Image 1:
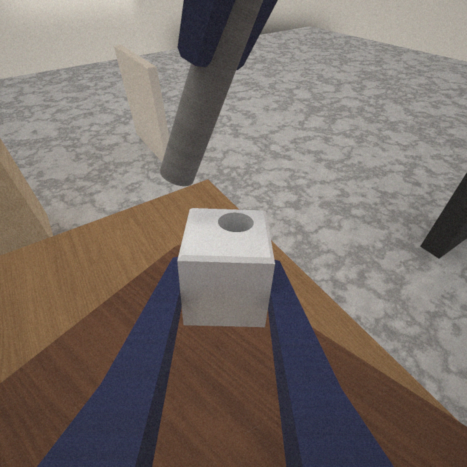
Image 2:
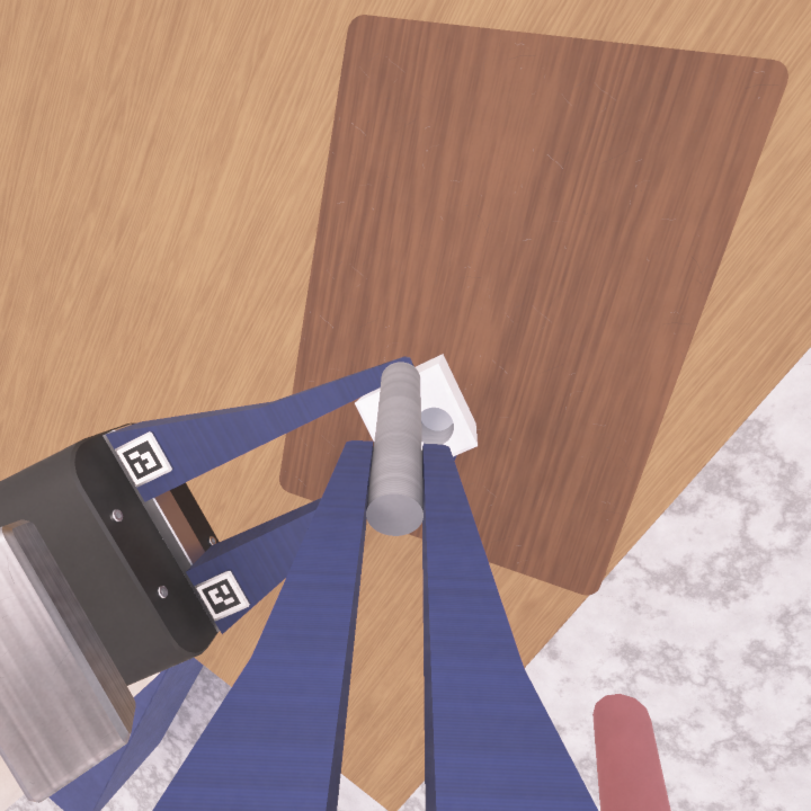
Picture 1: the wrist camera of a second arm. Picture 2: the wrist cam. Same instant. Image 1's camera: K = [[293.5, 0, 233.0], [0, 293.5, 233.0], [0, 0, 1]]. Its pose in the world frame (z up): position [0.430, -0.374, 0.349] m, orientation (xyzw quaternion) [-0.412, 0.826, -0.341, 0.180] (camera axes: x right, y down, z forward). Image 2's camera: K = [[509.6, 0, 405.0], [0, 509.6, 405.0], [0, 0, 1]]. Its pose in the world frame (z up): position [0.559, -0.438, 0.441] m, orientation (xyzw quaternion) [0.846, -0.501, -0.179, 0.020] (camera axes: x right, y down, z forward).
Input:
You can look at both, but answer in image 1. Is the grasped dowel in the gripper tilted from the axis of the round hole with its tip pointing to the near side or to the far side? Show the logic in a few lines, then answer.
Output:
If it were straight, the grasped dowel would be seen about 66° from end-on
It's seen about 60° from end-on
Its back end leans 66 - 60 = 6° to the near side, so its tip points to the far side
Answer: far side

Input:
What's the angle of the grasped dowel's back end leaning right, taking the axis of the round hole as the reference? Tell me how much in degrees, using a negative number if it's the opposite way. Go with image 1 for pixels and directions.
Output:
20

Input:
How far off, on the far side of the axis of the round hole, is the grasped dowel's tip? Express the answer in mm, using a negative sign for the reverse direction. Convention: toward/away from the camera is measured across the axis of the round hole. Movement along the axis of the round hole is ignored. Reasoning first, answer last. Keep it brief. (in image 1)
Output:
Image 1: tip at (177, 175), round hole at (235, 221)
Image 2: tip at (401, 379), round hole at (434, 426)
Let g be the gap along the axis, d the offset away from image 1's camera, and s the offset to the right in image 1
s ≈ -21.6 mm
In image 1 it looks 15.3 mm out along the axis: 0.84 g + 0.54 d + 0.06 s = 15.3
In image 2 it looks -11.6 mm out along the axis: 0.25 g - 0.68 d + 0.69 s = -11.6
Solving: g = 18.5 mm, d = 1.9 mm
Answer: 1.9

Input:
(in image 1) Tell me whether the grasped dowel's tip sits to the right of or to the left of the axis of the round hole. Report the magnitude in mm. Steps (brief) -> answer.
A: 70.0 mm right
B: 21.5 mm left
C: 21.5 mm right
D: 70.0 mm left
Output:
Tip at (177, 175), round hole at (235, 221)
Gap along the axis ≈ 18.6 mm
Pushed straight in, it lands at (180, 219)
Its miss has a component of 55.3 px left
Scale that way ≈ 2.57 px/mm
Offset = 55.3 / 2.57 = 21.5 mm
Answer: B

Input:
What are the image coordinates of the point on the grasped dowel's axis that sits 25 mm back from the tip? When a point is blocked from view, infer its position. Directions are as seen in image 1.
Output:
(199, 107)

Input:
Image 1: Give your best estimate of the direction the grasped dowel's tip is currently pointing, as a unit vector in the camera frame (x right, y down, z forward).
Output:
[-0.39, 0.71, 0.59]

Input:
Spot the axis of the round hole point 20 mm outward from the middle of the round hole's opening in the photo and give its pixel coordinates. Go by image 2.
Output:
(429, 442)

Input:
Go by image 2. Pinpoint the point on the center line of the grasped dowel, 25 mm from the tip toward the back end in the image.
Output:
(398, 424)

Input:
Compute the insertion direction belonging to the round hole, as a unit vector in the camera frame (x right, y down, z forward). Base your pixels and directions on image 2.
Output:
[0.12, -0.20, 0.97]

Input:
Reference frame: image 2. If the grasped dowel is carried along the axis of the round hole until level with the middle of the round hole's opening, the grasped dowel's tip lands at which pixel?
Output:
(407, 371)

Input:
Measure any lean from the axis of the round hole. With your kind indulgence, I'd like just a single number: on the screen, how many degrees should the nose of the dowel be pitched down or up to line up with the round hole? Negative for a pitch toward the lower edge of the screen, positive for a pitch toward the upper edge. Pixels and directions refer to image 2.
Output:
-20°

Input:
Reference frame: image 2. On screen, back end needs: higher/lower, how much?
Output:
Higher, 20°

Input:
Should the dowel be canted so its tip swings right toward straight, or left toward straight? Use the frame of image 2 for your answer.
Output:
Right

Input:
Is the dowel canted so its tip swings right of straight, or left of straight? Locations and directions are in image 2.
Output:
Left
